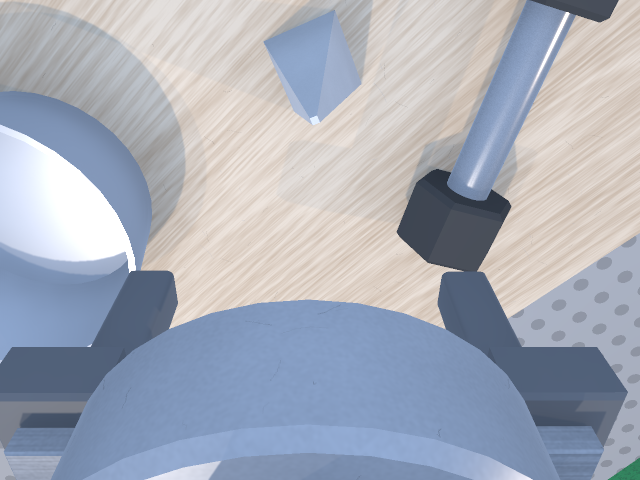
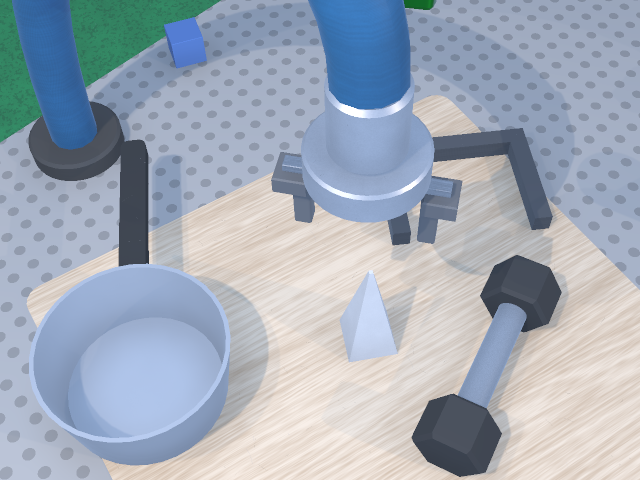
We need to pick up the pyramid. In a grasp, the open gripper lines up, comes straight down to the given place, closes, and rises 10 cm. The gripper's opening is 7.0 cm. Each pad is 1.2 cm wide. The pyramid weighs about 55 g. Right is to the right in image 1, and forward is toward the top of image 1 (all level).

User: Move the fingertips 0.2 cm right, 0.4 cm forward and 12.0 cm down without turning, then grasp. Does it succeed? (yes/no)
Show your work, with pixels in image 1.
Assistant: Open fingertips: (236, 125) and (388, 127)
Their height above the table: 6.3 cm
Way in: clear.
The fingers overlap it by 0.9 cm from their tips.
They meet a corner or a slope.
That's too steep for friction to hold.
Answer: no

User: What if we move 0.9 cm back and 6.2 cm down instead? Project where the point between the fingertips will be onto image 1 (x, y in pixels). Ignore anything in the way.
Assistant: (309, 209)

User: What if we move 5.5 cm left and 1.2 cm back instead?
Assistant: (110, 324)

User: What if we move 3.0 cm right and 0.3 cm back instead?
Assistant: (419, 294)
